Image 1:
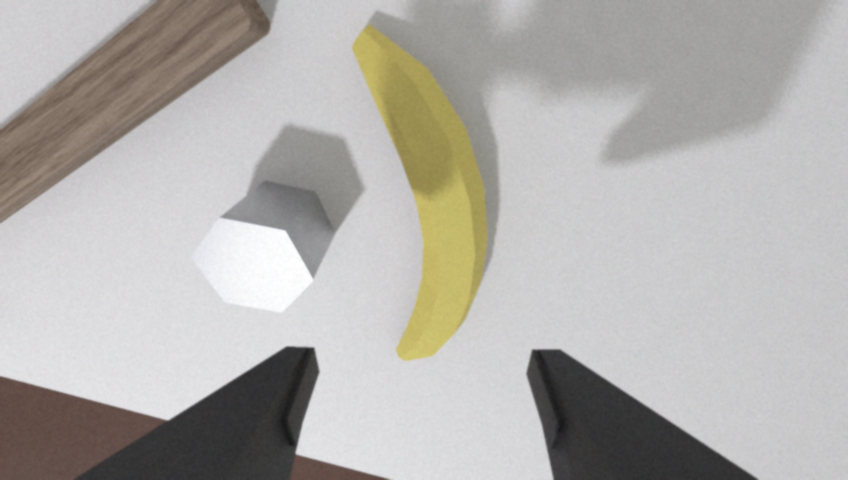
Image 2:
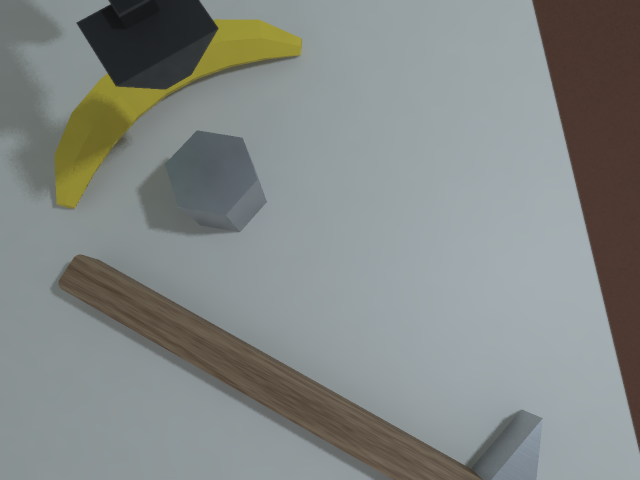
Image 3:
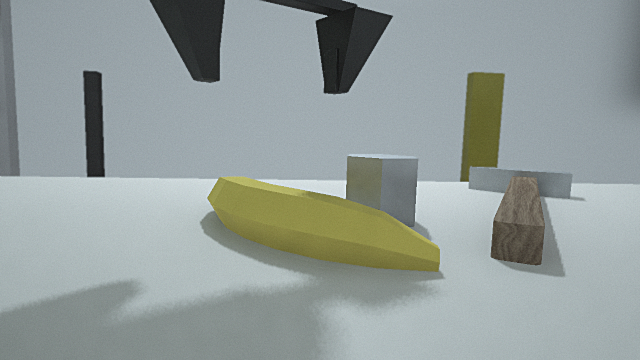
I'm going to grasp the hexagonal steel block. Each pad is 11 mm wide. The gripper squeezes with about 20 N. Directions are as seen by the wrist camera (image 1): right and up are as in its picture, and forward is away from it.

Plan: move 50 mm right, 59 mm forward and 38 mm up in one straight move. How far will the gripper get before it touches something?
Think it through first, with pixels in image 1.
Path of the gripper's tip: [423, 359] to [526, 237]
Height above the table: 73 mm to 3 mm
After 64 mm, a finger hits the banana at [433, 269].
Answer: About 64 mm
